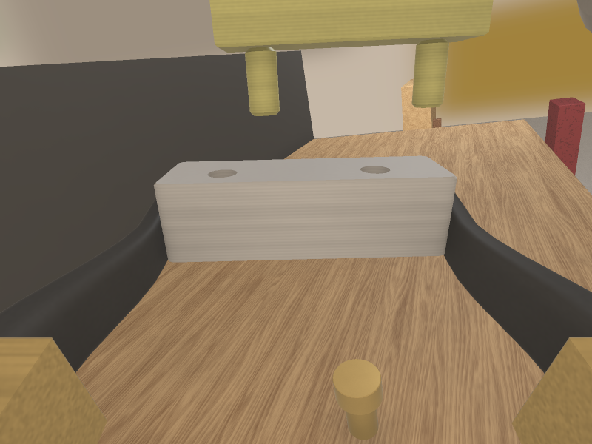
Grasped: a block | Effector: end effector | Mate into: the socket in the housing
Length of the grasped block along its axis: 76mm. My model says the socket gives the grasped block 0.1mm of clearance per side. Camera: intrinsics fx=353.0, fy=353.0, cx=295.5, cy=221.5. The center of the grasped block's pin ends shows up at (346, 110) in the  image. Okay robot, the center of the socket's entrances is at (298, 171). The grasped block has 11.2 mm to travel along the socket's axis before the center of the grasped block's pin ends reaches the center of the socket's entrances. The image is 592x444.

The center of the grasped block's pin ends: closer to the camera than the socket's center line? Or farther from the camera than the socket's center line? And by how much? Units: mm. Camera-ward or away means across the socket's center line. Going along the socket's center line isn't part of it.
Farther, 1.1 mm
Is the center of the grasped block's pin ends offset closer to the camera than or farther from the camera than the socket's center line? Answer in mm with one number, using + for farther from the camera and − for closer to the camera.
1.1
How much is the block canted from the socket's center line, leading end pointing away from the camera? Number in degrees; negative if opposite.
-2
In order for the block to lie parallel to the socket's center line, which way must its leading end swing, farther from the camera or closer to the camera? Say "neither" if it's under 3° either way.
neither
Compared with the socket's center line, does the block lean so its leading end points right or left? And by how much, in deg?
Right, 1°
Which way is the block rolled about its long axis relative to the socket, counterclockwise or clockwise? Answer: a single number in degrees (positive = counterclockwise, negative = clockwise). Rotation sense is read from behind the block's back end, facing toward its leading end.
2
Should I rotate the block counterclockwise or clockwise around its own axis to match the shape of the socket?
Clockwise
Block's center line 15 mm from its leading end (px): (347, 18)
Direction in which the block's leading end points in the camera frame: [0.04, 0.93, 0.36]
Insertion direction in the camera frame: [0.02, 0.92, 0.40]
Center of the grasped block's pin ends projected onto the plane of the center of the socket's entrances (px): (344, 169)
